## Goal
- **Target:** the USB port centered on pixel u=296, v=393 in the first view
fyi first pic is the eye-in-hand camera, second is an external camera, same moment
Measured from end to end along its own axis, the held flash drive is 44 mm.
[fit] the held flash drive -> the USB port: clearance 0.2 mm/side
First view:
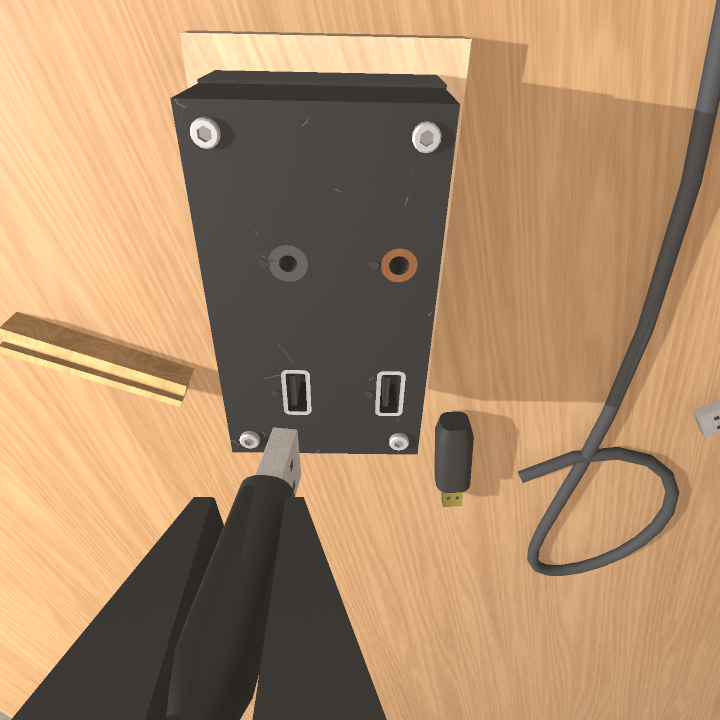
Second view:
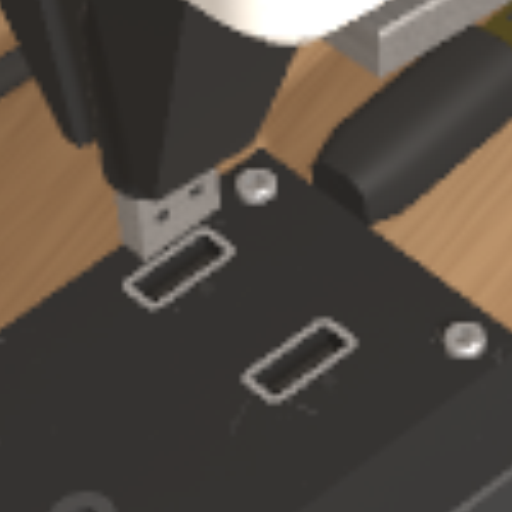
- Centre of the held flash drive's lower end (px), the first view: (287, 451)
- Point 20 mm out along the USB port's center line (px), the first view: (287, 451)
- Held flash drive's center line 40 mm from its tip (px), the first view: (209, 691)
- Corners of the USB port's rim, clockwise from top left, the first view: (285, 373), (305, 373), (307, 411), (288, 411)
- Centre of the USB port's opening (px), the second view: (299, 360)
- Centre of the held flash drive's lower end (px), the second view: (171, 223)
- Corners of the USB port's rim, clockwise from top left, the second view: (249, 377), (324, 323), (349, 343), (275, 397)
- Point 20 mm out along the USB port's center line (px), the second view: (277, 247)
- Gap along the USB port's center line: 32.1 mm
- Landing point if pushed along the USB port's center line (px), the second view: (211, 407)
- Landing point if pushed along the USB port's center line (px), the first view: (303, 351)

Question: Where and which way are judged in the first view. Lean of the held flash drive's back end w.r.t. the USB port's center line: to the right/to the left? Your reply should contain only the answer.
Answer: Left

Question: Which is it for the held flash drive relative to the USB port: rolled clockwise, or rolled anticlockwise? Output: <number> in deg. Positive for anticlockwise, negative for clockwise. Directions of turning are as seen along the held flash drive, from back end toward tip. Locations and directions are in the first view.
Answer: +1

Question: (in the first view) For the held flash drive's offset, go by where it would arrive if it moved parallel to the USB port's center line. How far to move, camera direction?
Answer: 12.9 mm away from the camera.

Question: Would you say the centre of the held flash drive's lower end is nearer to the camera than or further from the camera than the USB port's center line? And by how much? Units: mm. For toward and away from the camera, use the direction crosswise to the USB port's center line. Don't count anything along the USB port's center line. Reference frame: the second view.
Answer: Nearer, 4.9 mm

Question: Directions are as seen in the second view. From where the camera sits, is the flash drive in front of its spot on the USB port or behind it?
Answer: in front

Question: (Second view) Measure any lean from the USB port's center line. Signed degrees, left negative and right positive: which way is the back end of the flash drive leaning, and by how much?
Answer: +3°

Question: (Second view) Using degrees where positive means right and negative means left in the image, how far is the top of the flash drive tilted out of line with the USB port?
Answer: 3°
